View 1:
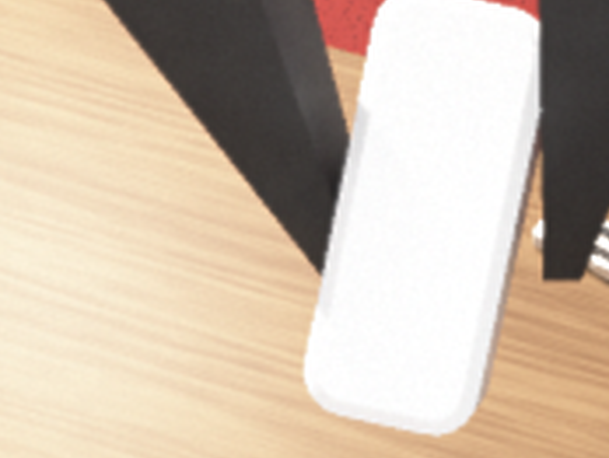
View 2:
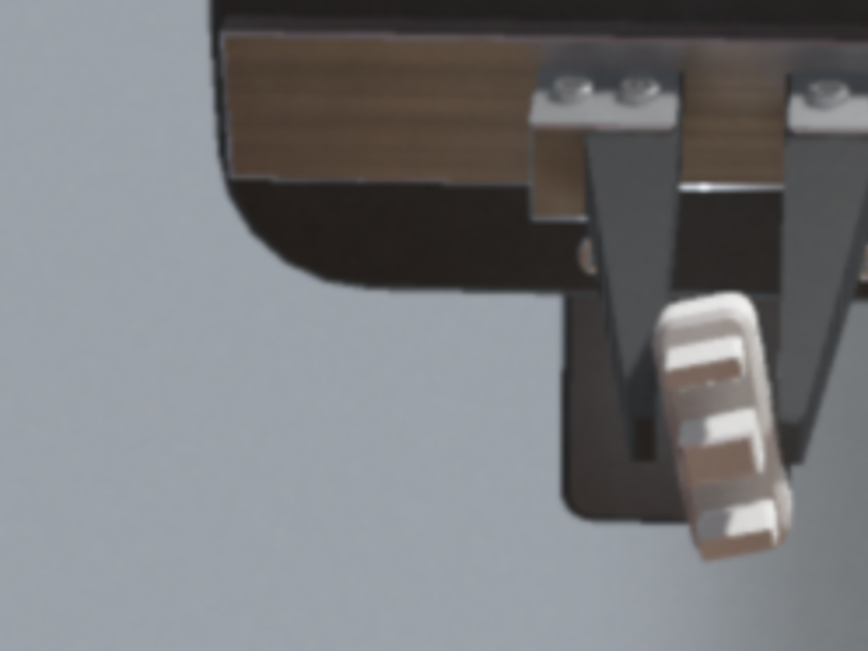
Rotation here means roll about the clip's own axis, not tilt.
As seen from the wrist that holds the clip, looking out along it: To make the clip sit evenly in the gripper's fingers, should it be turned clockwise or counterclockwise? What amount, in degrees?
Counterclockwise, 12.5 deg

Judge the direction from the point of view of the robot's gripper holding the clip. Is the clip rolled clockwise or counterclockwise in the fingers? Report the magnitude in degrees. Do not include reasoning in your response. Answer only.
Clockwise, 12.5 deg

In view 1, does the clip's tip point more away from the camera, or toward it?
Away

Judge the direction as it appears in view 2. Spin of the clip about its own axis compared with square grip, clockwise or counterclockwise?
Counterclockwise

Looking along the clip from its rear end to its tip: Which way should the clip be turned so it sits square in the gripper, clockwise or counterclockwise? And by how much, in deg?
Counterclockwise, 12.5 deg
